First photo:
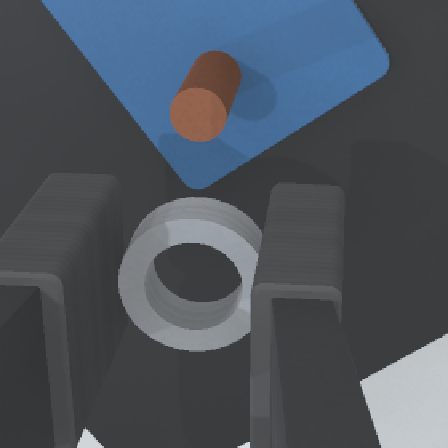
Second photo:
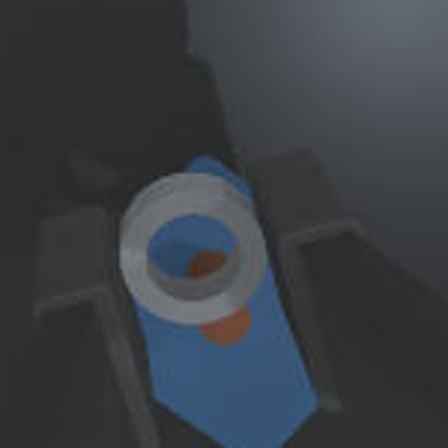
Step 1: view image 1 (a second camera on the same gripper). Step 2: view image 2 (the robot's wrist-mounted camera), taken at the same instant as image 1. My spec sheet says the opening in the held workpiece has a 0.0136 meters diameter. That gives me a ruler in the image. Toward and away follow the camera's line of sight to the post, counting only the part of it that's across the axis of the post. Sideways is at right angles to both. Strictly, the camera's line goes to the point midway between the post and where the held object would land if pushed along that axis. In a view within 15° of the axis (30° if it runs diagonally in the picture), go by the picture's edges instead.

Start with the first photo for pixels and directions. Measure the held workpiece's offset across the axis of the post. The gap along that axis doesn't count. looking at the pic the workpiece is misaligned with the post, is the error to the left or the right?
to the right
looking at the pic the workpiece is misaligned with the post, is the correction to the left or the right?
to the left
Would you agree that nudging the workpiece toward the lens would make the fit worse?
No
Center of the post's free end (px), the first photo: [197, 115]
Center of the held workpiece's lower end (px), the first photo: [200, 261]
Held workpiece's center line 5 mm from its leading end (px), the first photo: [196, 277]
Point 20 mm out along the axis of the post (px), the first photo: [174, 165]
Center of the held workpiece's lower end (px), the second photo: [189, 237]
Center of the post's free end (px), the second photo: [224, 321]
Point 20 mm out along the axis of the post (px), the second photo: [240, 380]
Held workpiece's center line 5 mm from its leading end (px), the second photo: [191, 250]
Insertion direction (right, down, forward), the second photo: [0.04, -0.29, 0.96]
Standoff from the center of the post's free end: 9.5 mm
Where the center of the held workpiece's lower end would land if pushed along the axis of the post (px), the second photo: [184, 215]
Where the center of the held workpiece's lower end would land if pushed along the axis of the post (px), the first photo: [209, 233]
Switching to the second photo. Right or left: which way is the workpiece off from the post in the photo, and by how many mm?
Left, 1.9 mm
